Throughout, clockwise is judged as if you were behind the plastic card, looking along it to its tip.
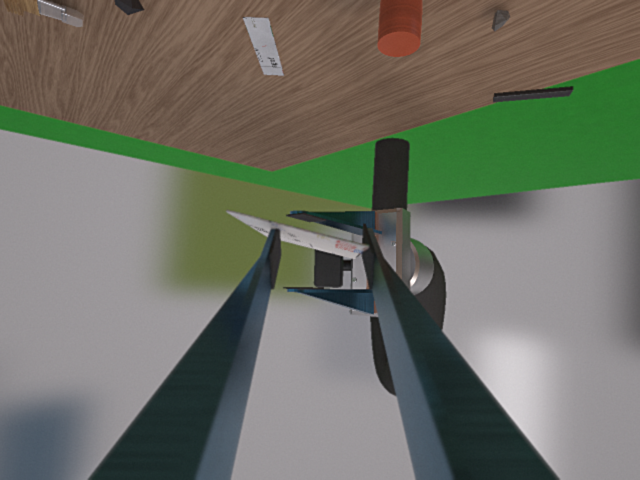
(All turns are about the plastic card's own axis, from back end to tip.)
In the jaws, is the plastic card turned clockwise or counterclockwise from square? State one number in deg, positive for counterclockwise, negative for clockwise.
-14
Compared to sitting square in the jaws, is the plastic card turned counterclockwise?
no
